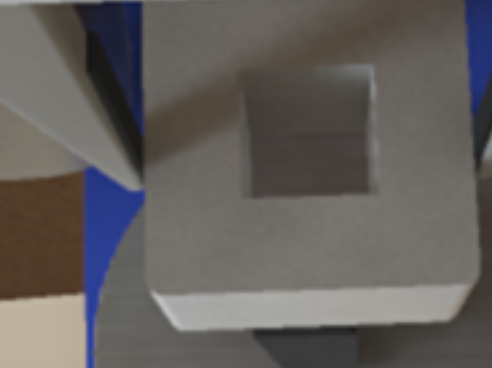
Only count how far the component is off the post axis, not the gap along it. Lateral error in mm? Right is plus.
5.2 mm

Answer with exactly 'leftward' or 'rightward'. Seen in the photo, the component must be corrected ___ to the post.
leftward

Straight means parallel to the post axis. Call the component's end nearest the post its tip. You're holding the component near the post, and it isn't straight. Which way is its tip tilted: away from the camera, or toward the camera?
toward

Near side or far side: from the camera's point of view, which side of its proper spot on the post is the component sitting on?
Far side

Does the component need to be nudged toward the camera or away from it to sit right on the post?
Toward it

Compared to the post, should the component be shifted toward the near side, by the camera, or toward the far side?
Toward the near side, 12.8 mm.

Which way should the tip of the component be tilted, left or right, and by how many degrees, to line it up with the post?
Right, 4 degrees

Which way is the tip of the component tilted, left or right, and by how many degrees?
Left, 4 degrees

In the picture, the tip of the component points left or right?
left
